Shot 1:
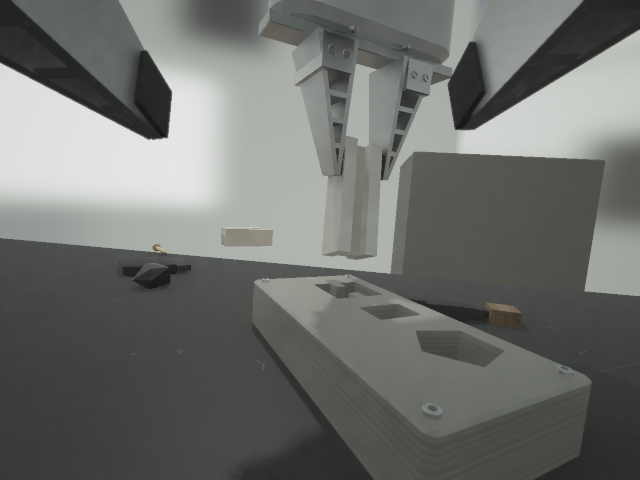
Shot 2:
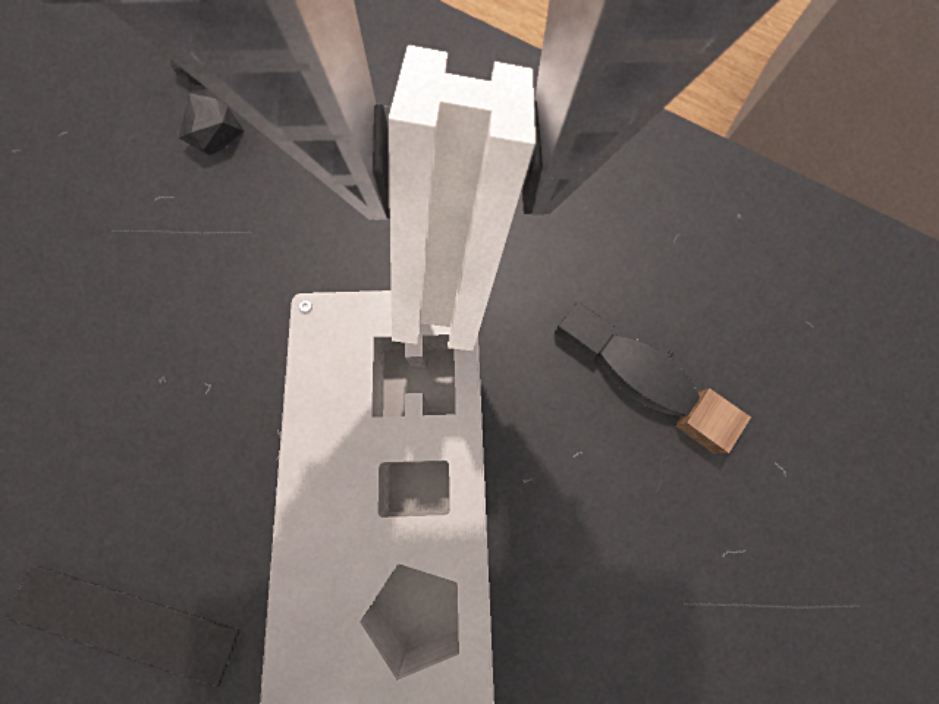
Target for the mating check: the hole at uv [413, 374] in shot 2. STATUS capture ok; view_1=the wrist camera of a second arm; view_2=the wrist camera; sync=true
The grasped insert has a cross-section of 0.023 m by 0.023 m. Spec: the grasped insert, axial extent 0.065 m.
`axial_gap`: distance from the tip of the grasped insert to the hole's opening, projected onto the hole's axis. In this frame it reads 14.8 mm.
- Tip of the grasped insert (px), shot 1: (348, 255)
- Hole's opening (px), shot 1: (347, 289)
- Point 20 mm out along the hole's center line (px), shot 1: (350, 251)
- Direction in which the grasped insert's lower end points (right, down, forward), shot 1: [-0.08, 0.98, -0.19]
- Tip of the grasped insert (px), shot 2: (436, 313)
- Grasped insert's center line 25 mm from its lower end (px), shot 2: (444, 254)
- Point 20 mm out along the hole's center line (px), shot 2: (404, 359)
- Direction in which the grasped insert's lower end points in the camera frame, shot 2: [-0.15, 0.51, 0.85]
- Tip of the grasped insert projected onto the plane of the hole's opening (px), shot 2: (439, 328)
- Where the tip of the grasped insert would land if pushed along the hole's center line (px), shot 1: (346, 281)

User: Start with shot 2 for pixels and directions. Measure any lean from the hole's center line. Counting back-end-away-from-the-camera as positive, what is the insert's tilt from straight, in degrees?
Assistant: 11.8 degrees

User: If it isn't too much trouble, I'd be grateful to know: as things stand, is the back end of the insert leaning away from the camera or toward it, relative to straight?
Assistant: Away

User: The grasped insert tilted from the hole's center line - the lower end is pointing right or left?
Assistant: Left

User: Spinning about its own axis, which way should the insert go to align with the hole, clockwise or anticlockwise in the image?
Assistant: It should go anticlockwise.

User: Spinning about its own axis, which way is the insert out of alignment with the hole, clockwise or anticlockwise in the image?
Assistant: It's out clockwise.

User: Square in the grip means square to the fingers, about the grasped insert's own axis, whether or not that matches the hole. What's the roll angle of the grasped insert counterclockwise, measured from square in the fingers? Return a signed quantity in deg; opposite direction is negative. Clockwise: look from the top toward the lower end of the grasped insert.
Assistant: -5.3

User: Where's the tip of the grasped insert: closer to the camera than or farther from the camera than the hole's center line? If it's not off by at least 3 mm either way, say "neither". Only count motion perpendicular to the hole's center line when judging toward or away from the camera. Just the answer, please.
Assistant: Farther

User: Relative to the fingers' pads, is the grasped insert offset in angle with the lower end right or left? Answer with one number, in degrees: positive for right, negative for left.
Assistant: -8.8

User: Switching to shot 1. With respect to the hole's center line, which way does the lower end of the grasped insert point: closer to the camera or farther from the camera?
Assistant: Closer

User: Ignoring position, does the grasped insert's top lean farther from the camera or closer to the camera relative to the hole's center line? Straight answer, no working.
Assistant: Farther
